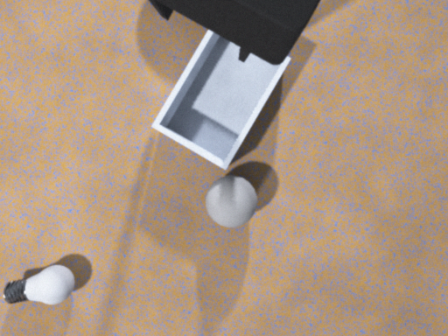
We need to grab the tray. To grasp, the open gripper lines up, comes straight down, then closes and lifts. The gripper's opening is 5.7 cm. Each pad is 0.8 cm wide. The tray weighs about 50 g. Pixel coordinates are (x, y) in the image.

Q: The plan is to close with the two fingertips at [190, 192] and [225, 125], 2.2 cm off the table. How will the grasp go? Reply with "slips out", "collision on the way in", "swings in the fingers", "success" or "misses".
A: success
